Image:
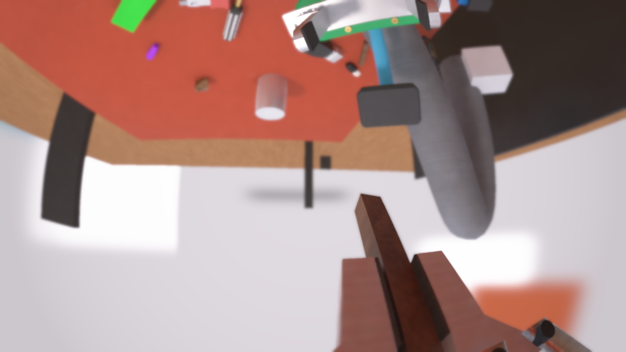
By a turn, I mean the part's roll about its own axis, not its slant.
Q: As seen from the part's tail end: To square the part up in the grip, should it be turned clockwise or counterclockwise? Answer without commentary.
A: Counterclockwise
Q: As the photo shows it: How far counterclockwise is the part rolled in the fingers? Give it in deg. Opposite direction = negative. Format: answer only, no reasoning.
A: -11
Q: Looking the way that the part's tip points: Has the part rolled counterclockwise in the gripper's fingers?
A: No
